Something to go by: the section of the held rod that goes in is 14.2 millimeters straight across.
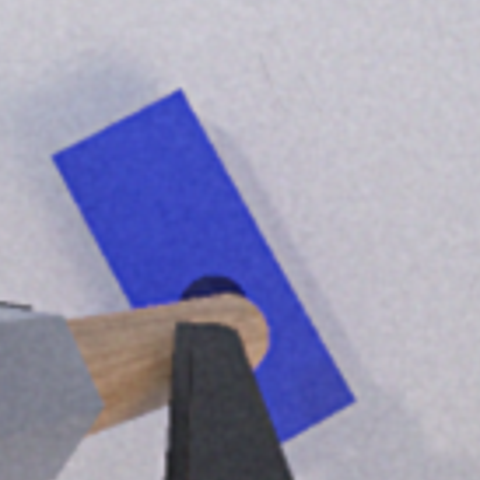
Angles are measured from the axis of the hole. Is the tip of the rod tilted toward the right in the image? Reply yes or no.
yes
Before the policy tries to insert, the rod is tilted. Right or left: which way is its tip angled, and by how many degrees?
Right, 25.1 degrees
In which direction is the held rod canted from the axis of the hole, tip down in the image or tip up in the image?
Down
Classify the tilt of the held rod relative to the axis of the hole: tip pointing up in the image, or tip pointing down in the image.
Down
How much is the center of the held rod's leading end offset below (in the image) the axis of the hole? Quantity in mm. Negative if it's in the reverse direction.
-0.1
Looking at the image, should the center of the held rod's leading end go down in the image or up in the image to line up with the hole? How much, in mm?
Down, 0.1 mm
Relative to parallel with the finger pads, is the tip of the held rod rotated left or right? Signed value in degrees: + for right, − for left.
+25.3
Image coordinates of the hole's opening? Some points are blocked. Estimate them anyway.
(213, 308)
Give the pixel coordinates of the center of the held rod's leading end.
(227, 336)
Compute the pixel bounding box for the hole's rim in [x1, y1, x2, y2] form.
[178, 274, 248, 341]
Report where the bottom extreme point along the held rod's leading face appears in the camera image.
(227, 376)
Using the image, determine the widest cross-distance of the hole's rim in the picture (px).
70 px
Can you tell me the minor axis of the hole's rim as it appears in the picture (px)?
67 px
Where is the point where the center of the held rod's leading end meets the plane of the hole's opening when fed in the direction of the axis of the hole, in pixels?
(209, 308)
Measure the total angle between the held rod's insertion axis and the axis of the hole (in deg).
25.3 degrees
